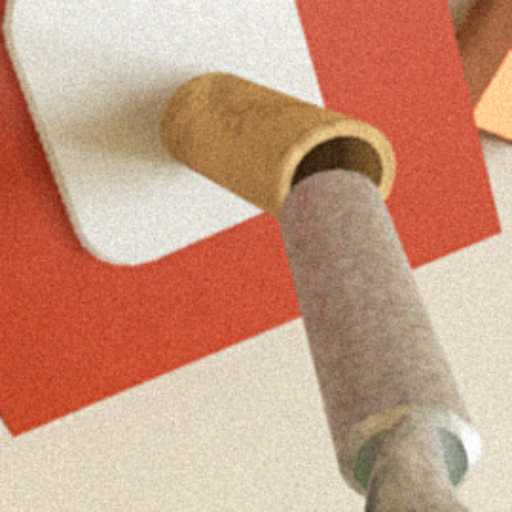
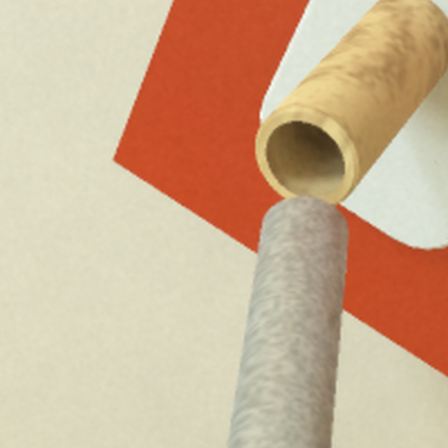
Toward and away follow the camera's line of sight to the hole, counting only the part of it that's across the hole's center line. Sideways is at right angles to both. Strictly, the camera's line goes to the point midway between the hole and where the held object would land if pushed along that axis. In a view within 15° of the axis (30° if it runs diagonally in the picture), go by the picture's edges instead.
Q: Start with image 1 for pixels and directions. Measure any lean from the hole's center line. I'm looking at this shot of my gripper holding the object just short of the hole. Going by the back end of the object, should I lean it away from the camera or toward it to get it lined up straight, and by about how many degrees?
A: Away from the camera, 11°
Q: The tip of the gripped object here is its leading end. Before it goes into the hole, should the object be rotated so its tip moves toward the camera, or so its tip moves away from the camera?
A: It should be rotated so its tip moves toward the camera.
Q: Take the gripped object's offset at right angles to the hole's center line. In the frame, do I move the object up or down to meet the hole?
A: up
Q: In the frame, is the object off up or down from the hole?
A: down
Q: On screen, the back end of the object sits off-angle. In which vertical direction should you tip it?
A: Up
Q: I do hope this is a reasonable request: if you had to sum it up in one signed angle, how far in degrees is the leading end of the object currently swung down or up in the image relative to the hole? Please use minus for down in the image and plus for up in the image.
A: +17°
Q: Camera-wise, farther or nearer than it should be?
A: Nearer
